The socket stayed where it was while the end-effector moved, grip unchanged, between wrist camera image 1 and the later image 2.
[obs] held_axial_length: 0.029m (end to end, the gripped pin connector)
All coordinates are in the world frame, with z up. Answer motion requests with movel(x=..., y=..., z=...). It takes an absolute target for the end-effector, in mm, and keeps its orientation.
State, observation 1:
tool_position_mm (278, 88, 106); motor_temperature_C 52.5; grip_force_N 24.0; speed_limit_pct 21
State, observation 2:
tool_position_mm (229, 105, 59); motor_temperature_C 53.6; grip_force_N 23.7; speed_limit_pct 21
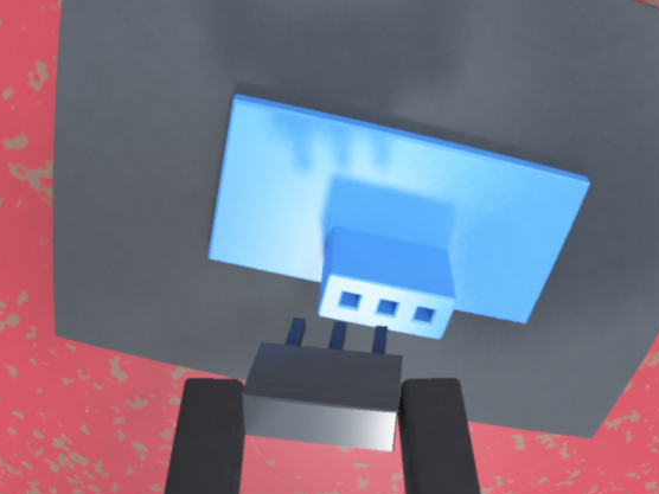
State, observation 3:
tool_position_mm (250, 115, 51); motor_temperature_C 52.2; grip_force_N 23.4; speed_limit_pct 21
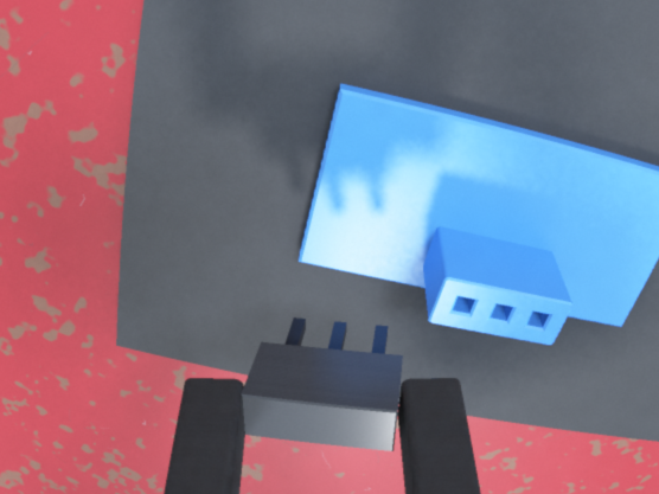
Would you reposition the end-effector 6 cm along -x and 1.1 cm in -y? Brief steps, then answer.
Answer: Now at (250, 115, 51)
Move by (-60, -11, 0)
x: 250 - 60 = 190
y: 115 - 11 = 104
z: 51 + 0 = 51
=> movel(x=190, y=104, z=51)
